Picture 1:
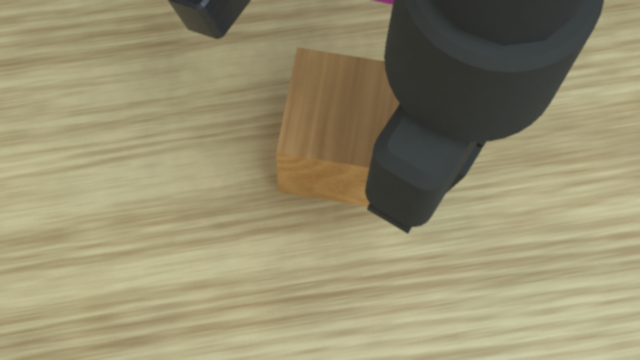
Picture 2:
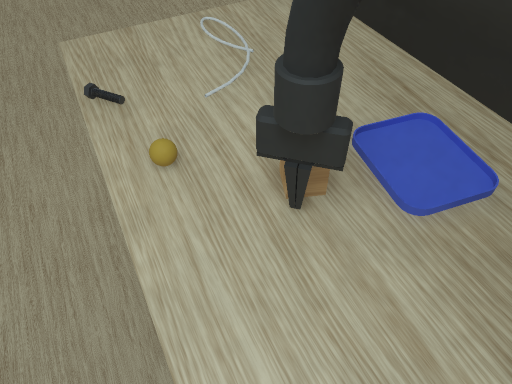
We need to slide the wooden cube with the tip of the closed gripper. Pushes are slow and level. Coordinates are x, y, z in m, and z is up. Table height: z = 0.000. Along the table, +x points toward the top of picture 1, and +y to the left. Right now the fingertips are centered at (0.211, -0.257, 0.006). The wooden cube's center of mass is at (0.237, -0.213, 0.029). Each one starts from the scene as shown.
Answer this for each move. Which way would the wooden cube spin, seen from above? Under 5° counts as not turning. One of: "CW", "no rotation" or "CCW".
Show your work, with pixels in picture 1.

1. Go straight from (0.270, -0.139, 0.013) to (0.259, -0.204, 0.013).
Center of mass: (341, 130)
Path: (206, 84) to (325, 103)
Looking along the push, its line passes 0.021 m left of the center of mass.
Pushing on the left turns it clockwise.
Answer: CW

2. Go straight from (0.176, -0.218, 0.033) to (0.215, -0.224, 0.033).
Center of mass: (341, 130)
Path: (353, 240) to (365, 166)
Looking along the push, its line passes 0.015 m right of the center of mass.
Pushing on the right turns it counterclockwise.
Answer: CCW

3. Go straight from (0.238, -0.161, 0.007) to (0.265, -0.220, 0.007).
Center of mass: (341, 130)
Path: (244, 143) to (352, 99)
Looking along the push, its line passes 0.023 m left of the center of mass.
Pushing on the left turns it clockwise.
Answer: CW

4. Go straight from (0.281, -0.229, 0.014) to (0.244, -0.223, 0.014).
Center of mass: (341, 130)
Path: (370, 67) to (360, 129)
Looking along the push, its line passes 0.009 m left of the center of mass.
Pushing on the left turns it clockwise.
Answer: CW

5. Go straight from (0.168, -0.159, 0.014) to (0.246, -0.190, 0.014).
Center of mass: (341, 130)
Path: (236, 265) to (298, 124)
Looking along the push, its line passes 0.025 m left of the center of mass.
Pushing on the left turns it clockwise.
Answer: CW

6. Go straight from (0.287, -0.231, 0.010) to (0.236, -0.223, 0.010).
Center of mass: (341, 130)
Path: (373, 60) to (359, 145)
Looking along the push, its line passes 0.010 m left of the center of mass.
Pushing on the left turns it clockwise.
Answer: CW

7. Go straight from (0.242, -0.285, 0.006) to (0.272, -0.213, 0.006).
Center of mass: (341, 130)
Path: (472, 139) to (340, 88)
Looking along the push, its line passes 0.033 m right of the center of mass.
Pushing on the right turns it counterclockwise.
Answer: CCW

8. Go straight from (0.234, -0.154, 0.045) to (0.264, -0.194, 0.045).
Center of mass: (341, 130)
Path: (226, 121) to (306, 68)
Looking along the push, its line passes 0.034 m left of the center of mass.
Pushing on the left turns it clockwise.
Answer: CW
